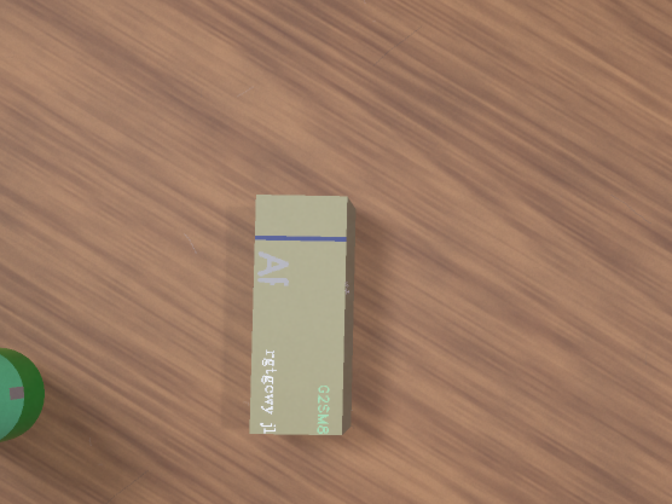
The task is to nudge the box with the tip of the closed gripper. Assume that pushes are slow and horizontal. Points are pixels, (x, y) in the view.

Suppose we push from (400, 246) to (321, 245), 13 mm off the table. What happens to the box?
It slides, and turns counterclockwise by about 25° (seen from above).
